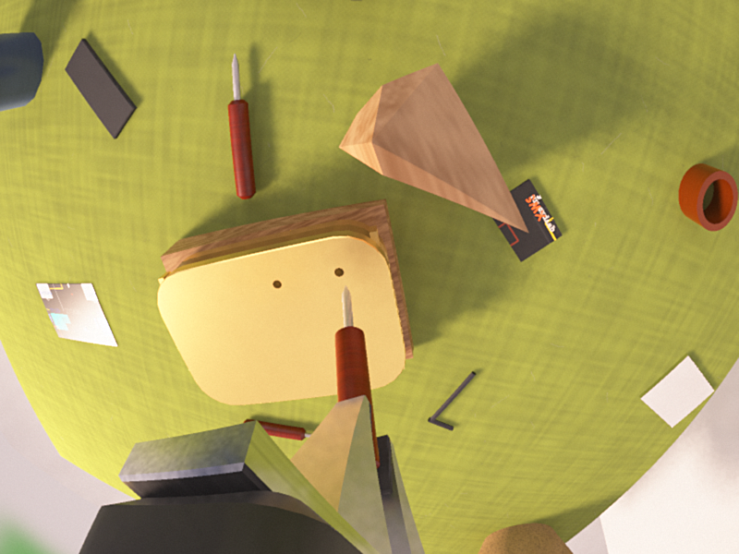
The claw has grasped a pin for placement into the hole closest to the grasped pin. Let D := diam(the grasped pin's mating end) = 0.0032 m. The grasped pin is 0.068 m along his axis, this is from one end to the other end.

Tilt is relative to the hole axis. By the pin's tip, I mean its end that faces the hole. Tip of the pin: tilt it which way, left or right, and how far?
7° to the right

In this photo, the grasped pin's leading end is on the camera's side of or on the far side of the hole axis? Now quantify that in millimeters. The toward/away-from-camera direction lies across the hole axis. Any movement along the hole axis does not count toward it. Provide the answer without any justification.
2 mm to the camera's side

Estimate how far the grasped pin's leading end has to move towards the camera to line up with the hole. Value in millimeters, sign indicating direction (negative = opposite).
-2

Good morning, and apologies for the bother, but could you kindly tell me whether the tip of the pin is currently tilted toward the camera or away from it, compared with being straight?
Toward

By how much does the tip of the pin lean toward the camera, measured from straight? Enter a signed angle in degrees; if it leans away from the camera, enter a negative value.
15°
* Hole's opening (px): (339, 272)
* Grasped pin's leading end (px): (345, 285)
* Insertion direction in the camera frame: [0.00, -0.43, 0.90]
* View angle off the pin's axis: 42°
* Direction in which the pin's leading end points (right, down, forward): [-0.09, -0.66, 0.75]
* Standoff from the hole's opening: 14 mm
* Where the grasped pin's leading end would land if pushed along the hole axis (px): (347, 269)
